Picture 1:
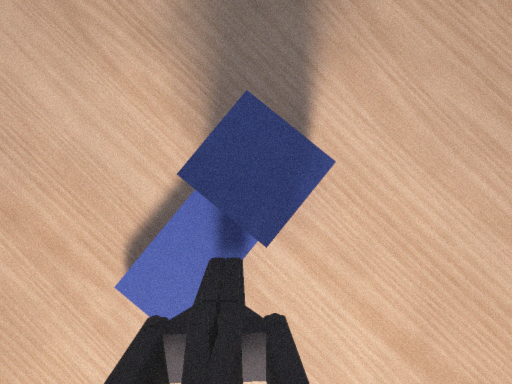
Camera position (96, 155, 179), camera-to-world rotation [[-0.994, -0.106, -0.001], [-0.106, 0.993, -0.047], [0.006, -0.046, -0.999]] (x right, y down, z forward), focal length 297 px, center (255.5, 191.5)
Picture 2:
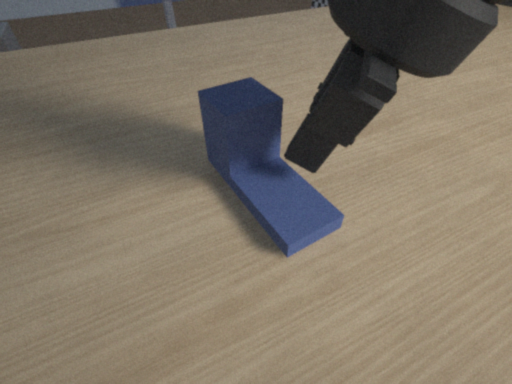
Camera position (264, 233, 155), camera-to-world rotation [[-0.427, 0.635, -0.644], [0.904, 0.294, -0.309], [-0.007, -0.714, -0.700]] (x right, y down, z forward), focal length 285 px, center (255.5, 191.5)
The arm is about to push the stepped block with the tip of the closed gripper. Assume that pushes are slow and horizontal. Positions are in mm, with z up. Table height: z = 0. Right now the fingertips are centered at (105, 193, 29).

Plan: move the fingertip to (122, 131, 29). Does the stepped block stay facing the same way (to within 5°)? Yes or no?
No
